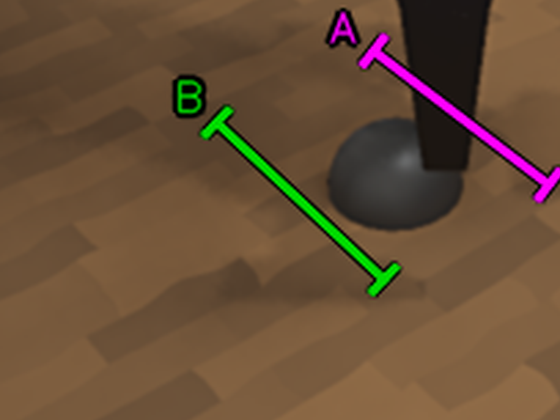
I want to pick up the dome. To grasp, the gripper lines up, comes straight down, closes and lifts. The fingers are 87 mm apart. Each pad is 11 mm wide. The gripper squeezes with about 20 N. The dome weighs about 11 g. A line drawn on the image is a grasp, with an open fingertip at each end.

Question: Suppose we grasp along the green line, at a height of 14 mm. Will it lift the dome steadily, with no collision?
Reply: No
